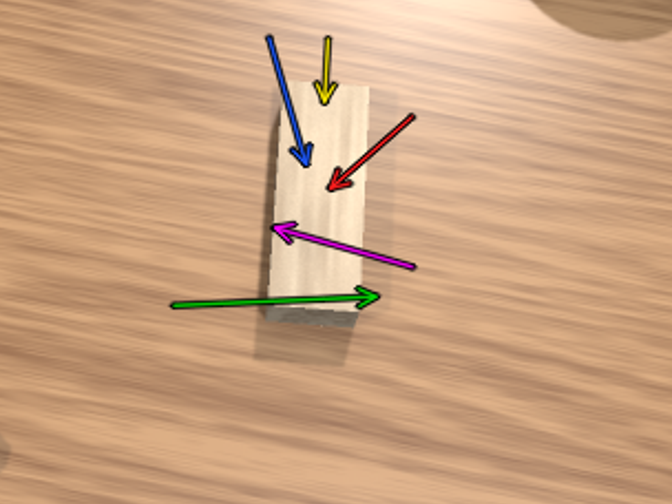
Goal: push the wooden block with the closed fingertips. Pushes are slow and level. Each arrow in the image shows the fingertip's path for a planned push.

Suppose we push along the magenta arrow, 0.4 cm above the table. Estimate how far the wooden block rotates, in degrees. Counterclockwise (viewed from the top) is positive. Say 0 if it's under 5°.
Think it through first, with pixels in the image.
The push goes from [412, 267] to [275, 227].
In the image, it goes mostly left.
The center of mass is at [318, 202]. Projected to the push's height, it's at [317, 207].
The push's line passes below the center of mass.
Pushing left, below the center of mass, turns it clockwise.
Answer: -53
